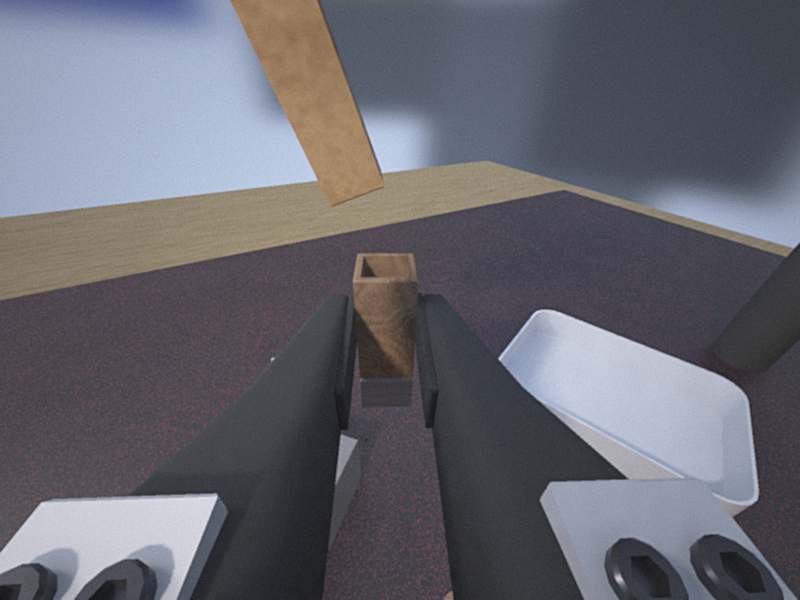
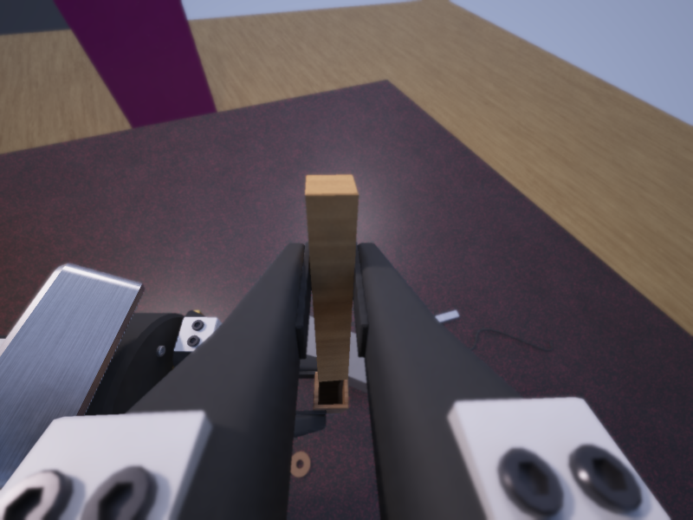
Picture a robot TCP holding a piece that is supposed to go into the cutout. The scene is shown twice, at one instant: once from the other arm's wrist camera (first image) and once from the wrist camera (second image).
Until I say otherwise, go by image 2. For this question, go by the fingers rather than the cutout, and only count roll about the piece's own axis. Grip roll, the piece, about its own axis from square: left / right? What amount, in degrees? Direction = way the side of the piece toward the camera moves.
3° right
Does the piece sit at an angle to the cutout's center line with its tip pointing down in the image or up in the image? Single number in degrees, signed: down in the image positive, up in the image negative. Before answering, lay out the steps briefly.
Tip at (332, 367)
50 mm back along its center line: (331, 283)
If it were straight, that would be at (345, 331)
The difference has a component of 50.8 px up in the image
At about 3.03 px/mm, that's 50.8 / 3.03 = 16.8 mm
Its tail end leans asin(16.8 / 50) = 20° that way, so its tip points down in the image
=> 20
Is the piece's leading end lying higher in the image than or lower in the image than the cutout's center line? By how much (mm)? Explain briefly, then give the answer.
Tip at (332, 367), cutout at (331, 389)
Gap along the axis ≈ 20.8 mm
Pushed straight in, it lands at (329, 375)
Its miss has a component of 13.8 px up in the image
Scale that way ≈ 2.17 px/mm
Offset = 13.8 / 2.17 = 6.4 mm
=> 6.4 mm higher
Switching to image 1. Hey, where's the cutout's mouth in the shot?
(385, 265)
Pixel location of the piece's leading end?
(357, 188)
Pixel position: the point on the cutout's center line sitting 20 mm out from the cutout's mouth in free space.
(385, 191)
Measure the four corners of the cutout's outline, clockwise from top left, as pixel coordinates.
(363, 255), (407, 255), (411, 277), (360, 277)
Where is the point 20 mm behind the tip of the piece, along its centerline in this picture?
(317, 91)
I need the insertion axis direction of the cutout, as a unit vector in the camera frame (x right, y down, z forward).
[-0.02, 0.84, 0.55]
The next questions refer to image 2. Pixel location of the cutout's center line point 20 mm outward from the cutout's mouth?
(335, 383)
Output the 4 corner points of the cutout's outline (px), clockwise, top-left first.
(318, 375), (344, 375), (345, 404), (318, 404)
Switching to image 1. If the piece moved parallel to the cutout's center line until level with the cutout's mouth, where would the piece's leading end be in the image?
(362, 267)
